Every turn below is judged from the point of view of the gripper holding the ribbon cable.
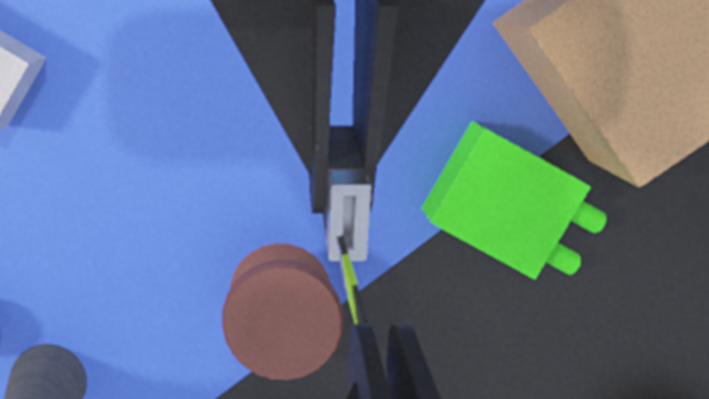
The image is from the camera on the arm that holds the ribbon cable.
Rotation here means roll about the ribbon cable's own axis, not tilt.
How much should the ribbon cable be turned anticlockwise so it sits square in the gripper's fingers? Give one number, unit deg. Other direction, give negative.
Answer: -9
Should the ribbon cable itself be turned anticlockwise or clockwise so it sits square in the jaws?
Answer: Clockwise
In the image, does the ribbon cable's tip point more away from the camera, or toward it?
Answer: Away
